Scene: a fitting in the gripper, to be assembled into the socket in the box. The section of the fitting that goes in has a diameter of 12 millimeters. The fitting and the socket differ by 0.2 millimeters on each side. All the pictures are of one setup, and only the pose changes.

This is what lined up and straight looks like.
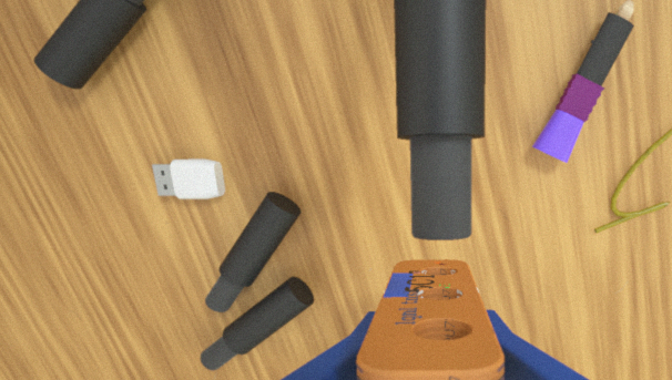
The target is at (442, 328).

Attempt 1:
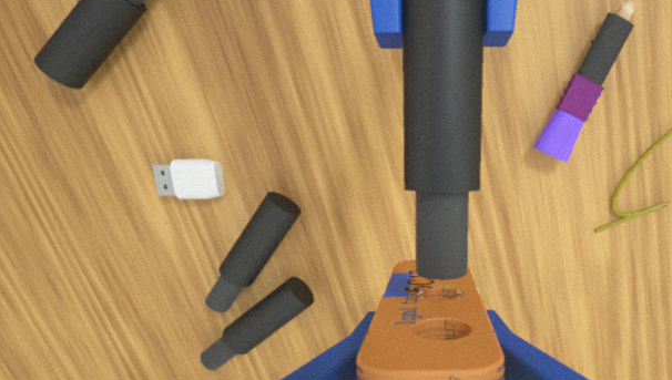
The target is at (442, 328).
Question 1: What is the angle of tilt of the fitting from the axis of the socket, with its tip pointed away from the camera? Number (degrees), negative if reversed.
+2
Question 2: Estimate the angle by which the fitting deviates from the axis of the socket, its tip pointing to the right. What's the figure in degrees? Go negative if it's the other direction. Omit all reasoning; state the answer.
-1
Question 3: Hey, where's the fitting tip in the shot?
(441, 273)
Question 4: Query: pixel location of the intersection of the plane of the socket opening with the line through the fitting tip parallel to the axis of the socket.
(441, 310)
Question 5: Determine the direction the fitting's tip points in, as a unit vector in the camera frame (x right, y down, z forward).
[0.00, 0.98, 0.18]

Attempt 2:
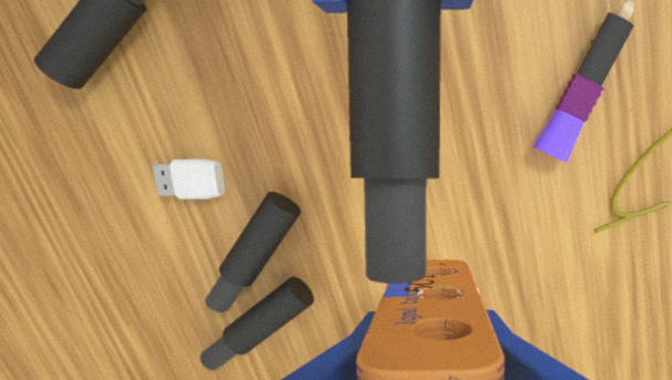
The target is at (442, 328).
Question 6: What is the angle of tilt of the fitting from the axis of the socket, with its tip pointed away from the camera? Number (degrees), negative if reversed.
0
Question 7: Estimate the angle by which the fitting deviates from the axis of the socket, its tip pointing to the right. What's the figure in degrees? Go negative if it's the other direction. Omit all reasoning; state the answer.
-1
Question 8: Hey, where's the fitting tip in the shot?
(396, 276)
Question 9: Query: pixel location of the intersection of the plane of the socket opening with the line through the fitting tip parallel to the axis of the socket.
(397, 332)
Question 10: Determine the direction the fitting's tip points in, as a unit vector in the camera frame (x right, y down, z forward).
[-0.01, 0.99, 0.14]
